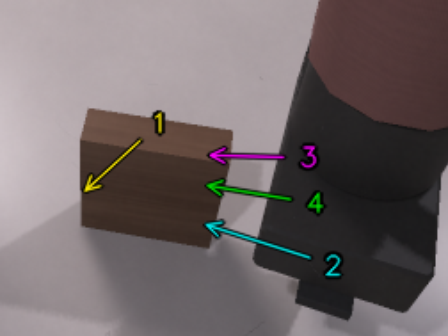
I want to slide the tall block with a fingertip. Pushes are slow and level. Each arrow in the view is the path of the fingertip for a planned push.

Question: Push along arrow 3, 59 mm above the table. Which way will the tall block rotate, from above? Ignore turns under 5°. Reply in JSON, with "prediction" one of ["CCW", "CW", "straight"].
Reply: {"prediction": "straight"}
